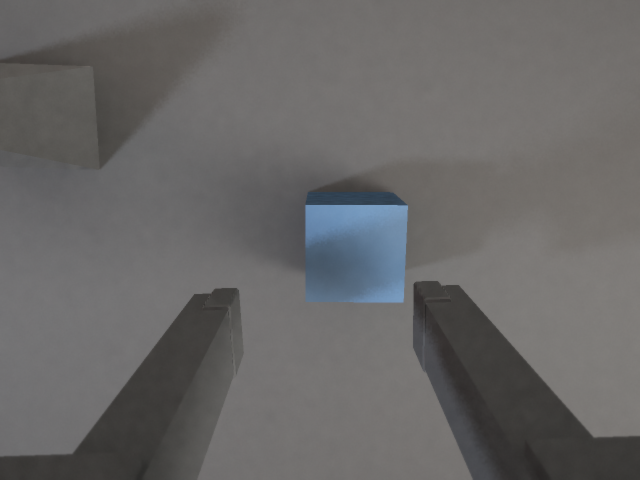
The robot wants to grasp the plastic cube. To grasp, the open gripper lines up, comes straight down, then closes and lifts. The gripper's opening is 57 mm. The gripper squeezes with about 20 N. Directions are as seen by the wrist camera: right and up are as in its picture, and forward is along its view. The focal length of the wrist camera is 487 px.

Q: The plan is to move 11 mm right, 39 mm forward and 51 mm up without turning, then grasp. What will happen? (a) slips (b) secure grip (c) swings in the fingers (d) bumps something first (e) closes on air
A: b
